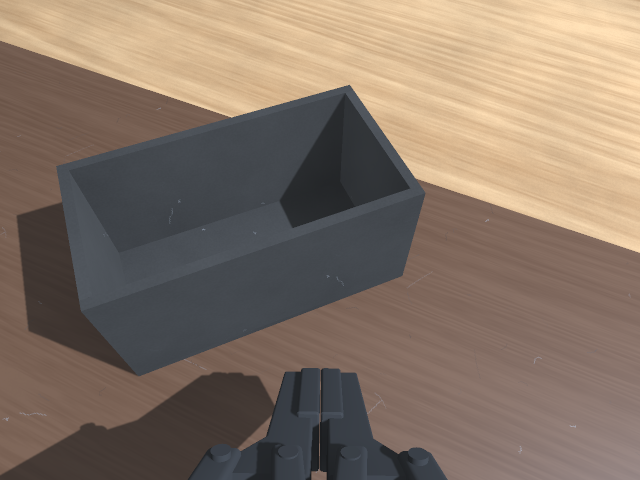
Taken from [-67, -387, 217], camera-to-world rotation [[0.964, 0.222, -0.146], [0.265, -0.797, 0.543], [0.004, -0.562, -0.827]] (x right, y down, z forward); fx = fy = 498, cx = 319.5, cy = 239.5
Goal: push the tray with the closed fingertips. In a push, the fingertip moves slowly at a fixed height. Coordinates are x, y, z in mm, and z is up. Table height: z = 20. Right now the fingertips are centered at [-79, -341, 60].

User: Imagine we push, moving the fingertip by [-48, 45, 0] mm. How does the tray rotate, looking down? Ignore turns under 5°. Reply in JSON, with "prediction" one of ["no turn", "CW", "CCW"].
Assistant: {"prediction": "CW"}

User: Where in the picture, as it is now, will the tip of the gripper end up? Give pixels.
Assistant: [229, 245]

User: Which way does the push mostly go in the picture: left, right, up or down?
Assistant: up

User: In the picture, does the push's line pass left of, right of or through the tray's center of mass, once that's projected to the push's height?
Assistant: Left of it
